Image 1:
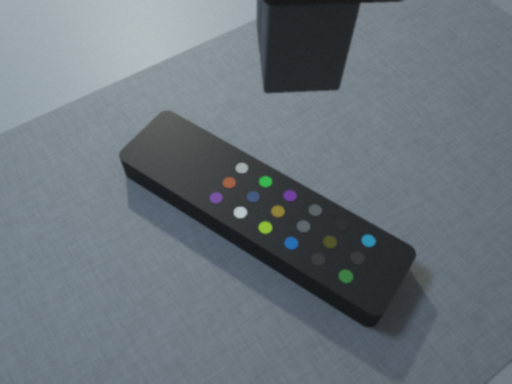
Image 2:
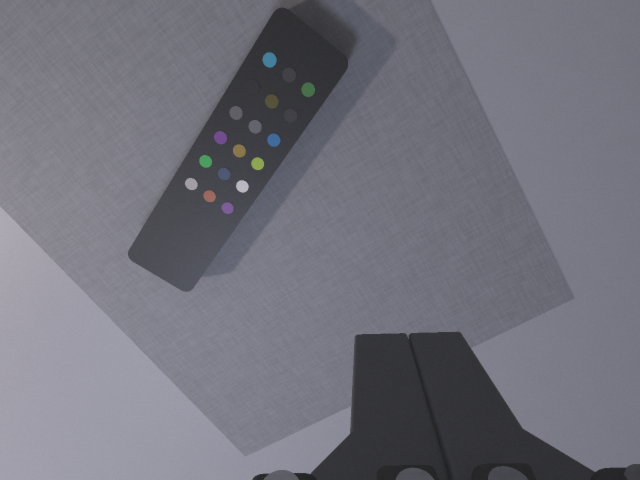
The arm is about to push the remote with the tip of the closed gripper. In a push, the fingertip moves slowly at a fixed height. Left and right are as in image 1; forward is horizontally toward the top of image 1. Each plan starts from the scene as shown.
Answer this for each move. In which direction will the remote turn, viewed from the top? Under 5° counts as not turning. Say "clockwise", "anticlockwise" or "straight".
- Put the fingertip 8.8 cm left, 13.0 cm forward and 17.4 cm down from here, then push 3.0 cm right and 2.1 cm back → straight
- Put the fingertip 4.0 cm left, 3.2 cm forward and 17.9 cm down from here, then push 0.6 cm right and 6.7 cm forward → clockwise
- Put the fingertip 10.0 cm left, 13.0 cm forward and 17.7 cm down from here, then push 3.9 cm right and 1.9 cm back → straight
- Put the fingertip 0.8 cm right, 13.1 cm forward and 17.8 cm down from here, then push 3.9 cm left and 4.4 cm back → anticlockwise
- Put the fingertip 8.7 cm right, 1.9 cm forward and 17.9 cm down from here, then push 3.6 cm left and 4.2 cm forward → anticlockwise
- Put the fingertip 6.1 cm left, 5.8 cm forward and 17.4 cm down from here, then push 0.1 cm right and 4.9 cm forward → clockwise
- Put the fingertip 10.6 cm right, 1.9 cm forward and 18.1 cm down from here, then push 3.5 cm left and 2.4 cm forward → straight
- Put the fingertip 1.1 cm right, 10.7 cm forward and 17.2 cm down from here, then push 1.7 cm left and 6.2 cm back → clockwise
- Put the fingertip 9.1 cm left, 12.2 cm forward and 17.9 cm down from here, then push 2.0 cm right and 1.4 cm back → straight
